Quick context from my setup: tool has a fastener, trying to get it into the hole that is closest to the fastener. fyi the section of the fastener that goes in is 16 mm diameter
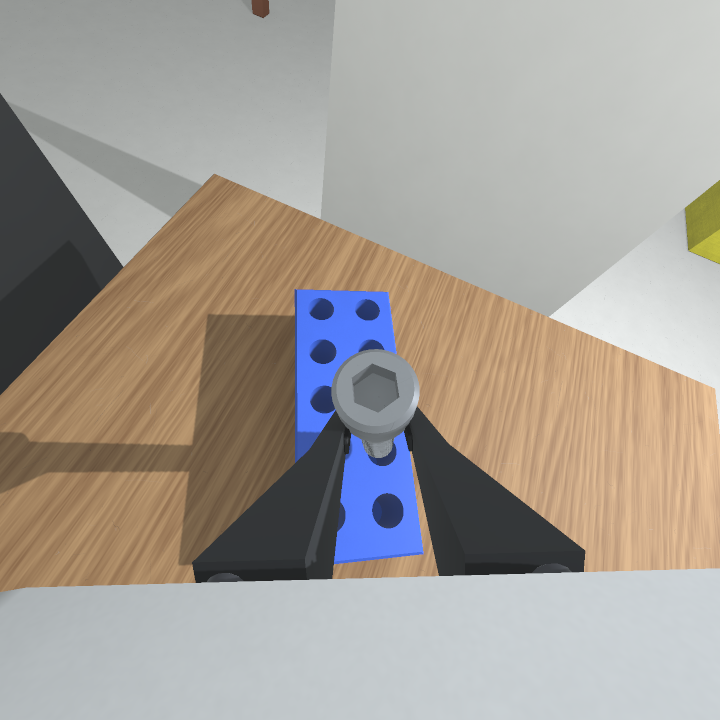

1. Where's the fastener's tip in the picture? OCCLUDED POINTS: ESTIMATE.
(378, 443)

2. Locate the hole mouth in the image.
(381, 450)

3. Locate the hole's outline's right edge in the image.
(396, 450)

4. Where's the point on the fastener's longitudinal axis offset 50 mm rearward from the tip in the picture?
(376, 421)

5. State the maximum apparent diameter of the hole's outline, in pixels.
31 px

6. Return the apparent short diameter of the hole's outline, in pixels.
29 px

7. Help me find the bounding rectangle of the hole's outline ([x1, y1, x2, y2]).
[367, 435, 396, 466]

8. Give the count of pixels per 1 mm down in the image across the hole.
1.8

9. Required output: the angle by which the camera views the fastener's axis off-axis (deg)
9°

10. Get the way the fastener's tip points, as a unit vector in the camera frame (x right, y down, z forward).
[0.06, 0.39, 0.92]

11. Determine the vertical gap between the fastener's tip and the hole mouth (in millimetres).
14.0 mm

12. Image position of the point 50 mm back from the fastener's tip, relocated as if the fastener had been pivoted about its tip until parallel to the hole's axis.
(404, 418)

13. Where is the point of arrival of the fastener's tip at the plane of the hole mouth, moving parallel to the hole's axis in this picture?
(372, 447)

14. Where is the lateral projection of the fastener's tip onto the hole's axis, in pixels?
(387, 445)

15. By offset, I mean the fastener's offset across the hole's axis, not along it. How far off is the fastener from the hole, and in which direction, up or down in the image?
1.3 mm up

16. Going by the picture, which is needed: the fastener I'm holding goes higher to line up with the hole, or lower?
lower

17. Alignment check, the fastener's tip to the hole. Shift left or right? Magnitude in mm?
Right, 5.1 mm

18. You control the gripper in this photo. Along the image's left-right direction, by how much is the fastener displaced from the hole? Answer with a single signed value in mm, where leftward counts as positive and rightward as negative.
+5.1 mm

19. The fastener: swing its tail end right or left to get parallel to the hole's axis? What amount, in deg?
Right, 12°

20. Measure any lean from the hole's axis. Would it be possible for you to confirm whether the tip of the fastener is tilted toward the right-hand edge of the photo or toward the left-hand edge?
It is tilted toward the right-hand edge.

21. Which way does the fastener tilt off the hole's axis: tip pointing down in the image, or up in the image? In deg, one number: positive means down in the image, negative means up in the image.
-2

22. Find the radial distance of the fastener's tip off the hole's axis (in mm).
5.2 mm
